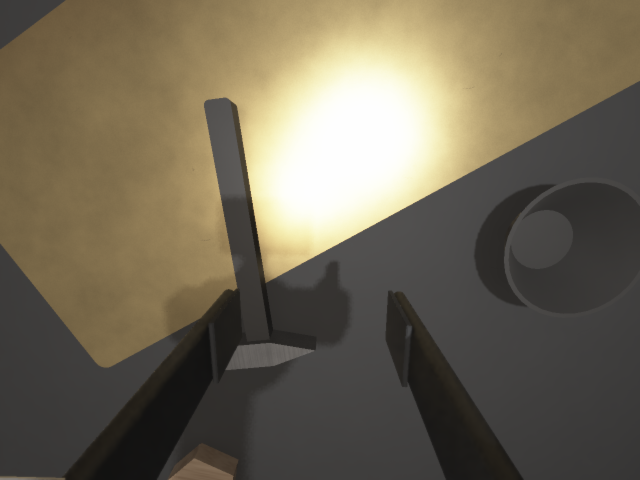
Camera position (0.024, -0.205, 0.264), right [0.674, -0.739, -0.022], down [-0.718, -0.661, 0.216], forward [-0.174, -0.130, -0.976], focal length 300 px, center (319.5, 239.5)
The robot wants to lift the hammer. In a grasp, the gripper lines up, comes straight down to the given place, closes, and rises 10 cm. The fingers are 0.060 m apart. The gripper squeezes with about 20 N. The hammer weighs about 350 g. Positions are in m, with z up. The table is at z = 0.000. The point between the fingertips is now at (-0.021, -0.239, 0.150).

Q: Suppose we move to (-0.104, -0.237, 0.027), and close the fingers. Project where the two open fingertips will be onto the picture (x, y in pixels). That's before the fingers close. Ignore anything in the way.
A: (218, 311) and (287, 312)

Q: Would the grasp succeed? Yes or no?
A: No
